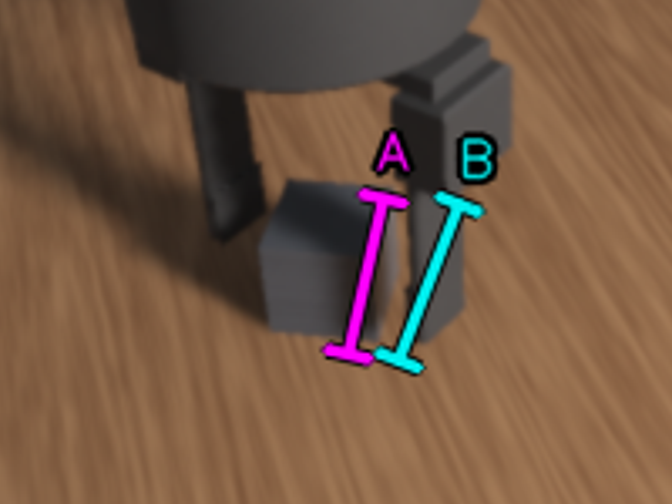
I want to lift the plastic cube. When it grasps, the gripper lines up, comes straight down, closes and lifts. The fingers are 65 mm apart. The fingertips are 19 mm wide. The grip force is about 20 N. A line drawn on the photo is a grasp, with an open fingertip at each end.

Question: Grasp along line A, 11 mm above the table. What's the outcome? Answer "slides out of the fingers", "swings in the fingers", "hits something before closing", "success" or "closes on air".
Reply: success
